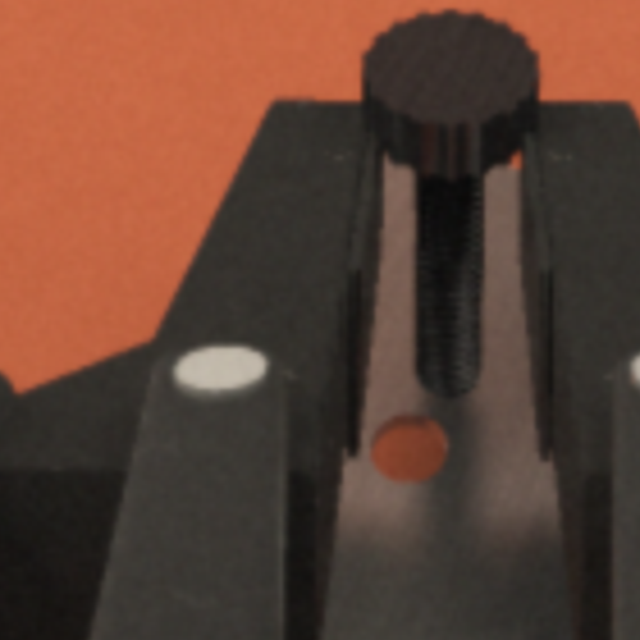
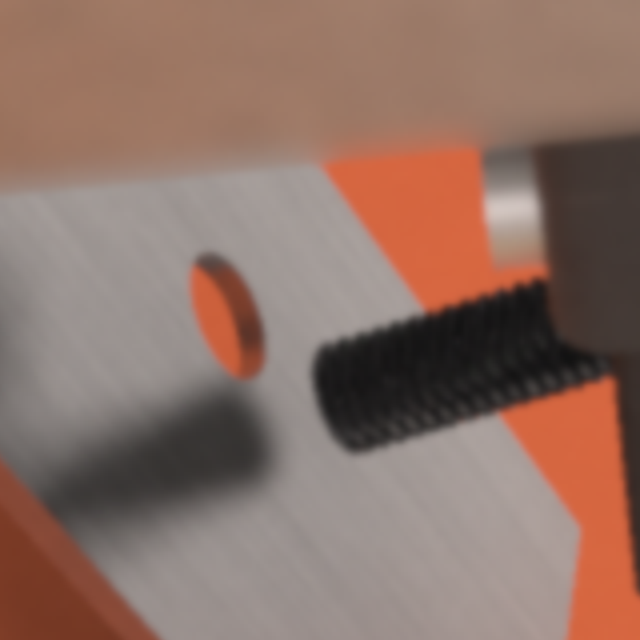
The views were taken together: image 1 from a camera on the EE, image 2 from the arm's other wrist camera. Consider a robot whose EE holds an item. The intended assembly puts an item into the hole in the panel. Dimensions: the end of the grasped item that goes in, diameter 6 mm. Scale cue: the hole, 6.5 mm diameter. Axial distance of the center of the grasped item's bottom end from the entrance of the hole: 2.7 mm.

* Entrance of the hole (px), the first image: (408, 447)
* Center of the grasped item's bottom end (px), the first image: (448, 372)
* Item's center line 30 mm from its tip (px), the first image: (450, 93)
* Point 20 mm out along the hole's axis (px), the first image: (406, 277)
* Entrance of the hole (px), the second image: (228, 315)
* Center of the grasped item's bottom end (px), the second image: (338, 400)
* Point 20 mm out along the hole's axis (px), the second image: (586, 185)
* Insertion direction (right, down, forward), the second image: [-0.89, 0.23, 0.38]
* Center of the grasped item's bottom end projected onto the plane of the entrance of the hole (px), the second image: (291, 416)
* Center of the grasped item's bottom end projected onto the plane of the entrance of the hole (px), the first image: (447, 394)

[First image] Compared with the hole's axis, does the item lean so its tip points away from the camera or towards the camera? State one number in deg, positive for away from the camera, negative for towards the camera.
-3

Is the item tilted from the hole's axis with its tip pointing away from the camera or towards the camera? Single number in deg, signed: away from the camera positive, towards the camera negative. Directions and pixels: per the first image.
-3

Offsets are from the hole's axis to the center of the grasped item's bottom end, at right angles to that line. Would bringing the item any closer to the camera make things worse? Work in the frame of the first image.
No
